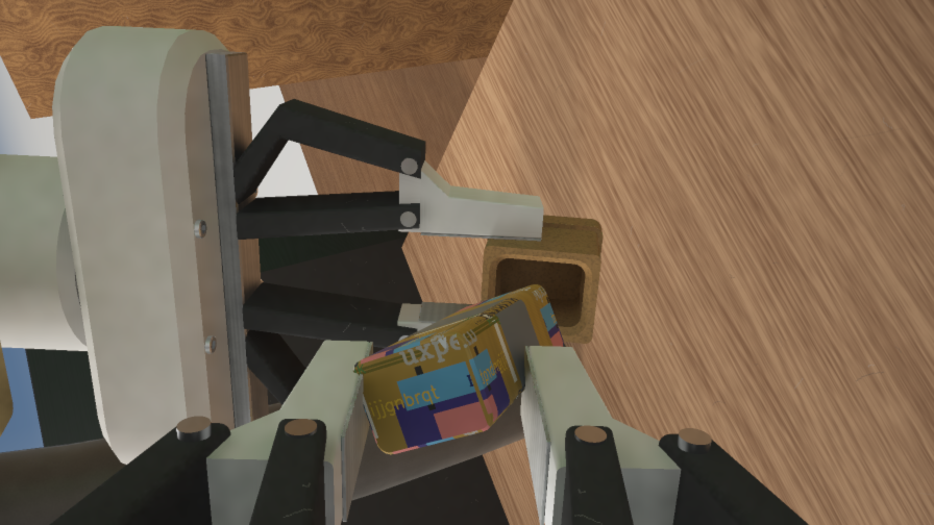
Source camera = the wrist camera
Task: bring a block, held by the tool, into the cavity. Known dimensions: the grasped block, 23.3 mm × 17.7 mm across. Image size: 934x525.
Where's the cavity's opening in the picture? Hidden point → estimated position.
[538, 295]
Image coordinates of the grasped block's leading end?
[511, 328]
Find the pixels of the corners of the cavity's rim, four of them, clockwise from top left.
[496, 259], [586, 267], [579, 331], [492, 322]
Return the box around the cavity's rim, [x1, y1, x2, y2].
[492, 259, 586, 331]
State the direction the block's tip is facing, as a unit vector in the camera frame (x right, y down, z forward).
[0.35, -0.11, 0.93]
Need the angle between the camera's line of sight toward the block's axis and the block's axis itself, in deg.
20
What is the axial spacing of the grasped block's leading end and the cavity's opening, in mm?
25
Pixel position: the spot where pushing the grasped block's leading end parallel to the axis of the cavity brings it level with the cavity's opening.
[518, 292]
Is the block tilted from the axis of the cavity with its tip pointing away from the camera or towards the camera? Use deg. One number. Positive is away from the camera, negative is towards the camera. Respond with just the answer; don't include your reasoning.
10
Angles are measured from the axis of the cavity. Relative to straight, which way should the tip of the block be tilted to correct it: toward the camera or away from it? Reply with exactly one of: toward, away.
toward
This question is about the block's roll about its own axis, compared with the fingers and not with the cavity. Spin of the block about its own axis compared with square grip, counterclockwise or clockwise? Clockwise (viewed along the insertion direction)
counterclockwise
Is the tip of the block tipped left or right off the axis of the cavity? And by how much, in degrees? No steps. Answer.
13° right
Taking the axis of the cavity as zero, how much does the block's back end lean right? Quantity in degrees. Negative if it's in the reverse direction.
-13
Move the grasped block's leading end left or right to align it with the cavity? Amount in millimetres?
6 mm right
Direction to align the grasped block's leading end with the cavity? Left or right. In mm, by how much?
6 mm right
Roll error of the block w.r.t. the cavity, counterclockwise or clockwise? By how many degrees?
27° counterclockwise
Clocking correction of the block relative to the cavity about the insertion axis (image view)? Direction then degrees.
CW 27 deg
